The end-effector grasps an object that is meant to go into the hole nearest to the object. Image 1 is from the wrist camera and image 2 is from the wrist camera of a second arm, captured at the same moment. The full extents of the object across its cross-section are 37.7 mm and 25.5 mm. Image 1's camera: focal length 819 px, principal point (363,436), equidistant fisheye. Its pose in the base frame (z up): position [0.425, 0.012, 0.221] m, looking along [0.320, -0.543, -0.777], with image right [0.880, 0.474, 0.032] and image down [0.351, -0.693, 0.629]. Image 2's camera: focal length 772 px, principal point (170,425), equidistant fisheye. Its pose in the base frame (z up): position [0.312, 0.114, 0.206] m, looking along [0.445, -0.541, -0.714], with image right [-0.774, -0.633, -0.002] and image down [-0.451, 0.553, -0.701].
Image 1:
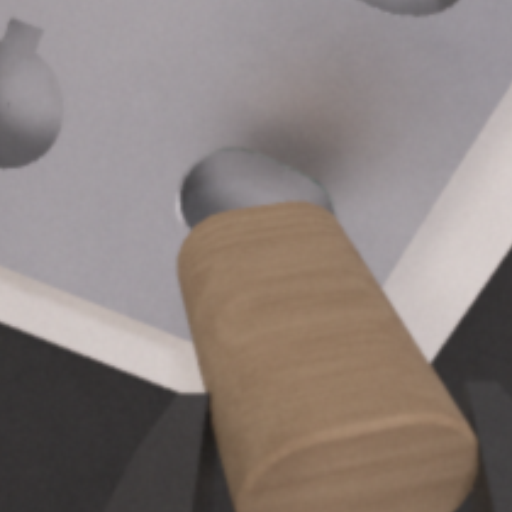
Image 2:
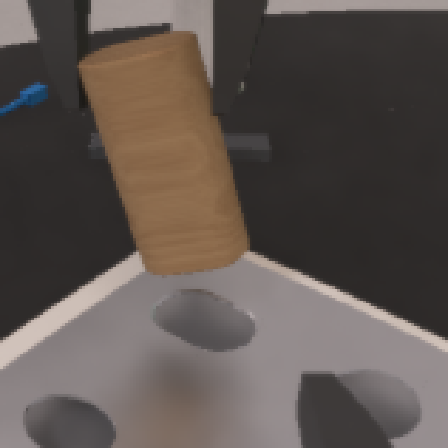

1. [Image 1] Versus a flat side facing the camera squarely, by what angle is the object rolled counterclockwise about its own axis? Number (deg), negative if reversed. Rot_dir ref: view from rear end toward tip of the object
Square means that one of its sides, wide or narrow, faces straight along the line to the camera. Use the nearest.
-16.2

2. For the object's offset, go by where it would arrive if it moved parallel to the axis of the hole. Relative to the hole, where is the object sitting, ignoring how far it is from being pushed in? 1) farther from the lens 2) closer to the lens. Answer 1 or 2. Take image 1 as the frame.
2

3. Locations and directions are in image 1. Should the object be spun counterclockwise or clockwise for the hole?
Clockwise

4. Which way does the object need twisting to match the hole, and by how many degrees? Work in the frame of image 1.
Clockwise, 28.9°

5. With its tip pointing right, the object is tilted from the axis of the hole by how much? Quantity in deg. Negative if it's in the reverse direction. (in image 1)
-15.3

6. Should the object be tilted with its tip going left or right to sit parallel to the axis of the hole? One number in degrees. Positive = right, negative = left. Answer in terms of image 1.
15.3
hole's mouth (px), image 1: (256,213)
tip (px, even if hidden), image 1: (261,257)
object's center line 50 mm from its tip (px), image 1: (319,391)
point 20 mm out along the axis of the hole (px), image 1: (249,248)
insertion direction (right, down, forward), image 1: [-0.03, -0.63, 0.78]
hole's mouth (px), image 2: (204,318)
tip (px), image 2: (195,255)
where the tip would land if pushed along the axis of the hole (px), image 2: (194,320)
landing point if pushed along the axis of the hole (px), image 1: (270,205)
